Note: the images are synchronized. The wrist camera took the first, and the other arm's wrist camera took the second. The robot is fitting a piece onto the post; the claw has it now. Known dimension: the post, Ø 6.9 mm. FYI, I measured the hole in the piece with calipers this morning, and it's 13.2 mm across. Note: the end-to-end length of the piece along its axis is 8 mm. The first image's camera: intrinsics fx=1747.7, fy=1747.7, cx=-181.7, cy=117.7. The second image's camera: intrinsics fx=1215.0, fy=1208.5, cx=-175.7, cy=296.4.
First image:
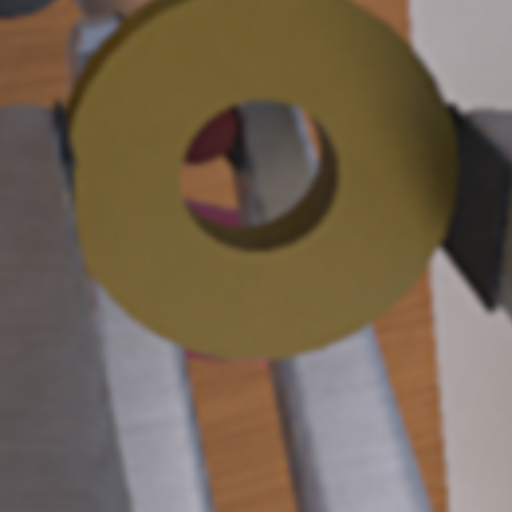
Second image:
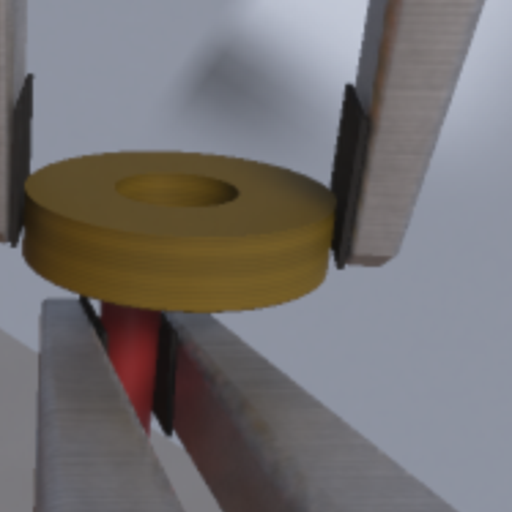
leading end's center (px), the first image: (242, 154)
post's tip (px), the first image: (196, 127)
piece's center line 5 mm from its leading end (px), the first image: (253, 168)
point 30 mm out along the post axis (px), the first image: (257, 218)
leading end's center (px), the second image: (169, 258)
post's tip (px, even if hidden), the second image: (133, 267)
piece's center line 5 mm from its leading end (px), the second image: (173, 215)
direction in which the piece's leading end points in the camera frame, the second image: [0.02, 0.93, 0.37]
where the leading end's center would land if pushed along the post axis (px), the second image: (168, 275)
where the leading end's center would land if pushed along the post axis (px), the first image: (238, 149)

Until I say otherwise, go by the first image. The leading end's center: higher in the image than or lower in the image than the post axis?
lower

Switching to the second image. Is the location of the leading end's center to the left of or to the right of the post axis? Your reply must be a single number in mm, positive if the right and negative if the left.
3.8

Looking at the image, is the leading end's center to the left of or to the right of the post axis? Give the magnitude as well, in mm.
right, 3.8 mm
